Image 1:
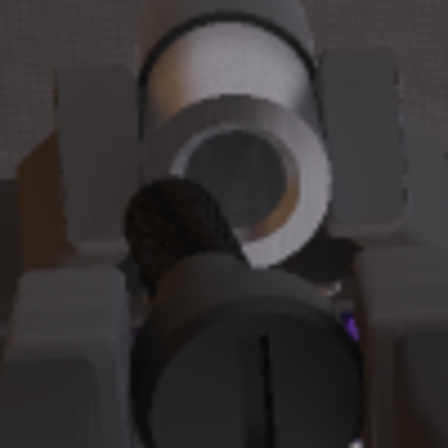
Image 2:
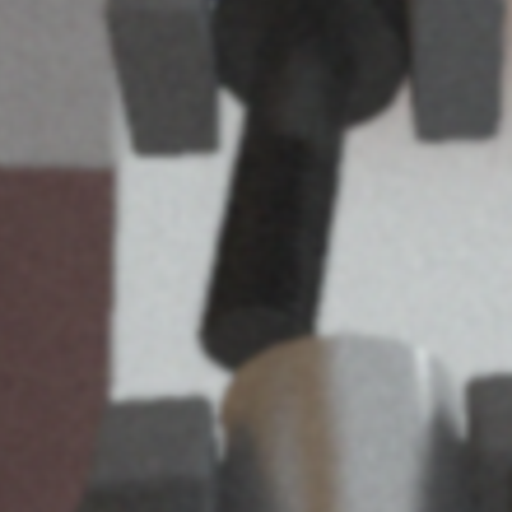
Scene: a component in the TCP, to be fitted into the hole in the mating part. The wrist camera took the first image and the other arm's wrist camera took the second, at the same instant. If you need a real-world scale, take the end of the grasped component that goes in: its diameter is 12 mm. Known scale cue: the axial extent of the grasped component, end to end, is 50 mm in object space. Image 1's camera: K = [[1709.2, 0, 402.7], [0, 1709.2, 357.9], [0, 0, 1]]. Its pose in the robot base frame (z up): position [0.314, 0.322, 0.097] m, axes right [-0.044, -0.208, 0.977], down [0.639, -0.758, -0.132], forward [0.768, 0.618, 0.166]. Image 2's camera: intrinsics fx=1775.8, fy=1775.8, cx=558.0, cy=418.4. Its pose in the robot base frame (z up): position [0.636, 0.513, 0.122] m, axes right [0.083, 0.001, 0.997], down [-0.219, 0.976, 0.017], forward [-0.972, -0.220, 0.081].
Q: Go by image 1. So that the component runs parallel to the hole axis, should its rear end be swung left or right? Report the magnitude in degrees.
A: left, 9.7°
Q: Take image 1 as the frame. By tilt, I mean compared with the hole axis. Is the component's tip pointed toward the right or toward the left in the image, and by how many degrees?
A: Toward the left, 9.7°
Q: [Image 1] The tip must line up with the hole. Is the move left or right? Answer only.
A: right
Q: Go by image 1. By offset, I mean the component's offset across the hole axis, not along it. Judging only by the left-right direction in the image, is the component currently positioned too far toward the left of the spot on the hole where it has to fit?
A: Yes
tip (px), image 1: (170, 219)
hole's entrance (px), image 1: (235, 184)
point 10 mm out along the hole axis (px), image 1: (238, 215)
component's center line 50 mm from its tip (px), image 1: (257, 408)
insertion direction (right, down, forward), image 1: [-0.11, -0.46, 0.88]
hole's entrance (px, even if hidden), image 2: (340, 408)
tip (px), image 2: (254, 348)
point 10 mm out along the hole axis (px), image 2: (334, 329)
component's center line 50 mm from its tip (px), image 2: (315, 14)
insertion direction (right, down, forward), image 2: [0.13, 0.81, -0.57]
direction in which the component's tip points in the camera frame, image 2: [-0.04, 0.80, -0.59]
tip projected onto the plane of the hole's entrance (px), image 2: (256, 407)
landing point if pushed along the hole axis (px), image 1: (171, 197)
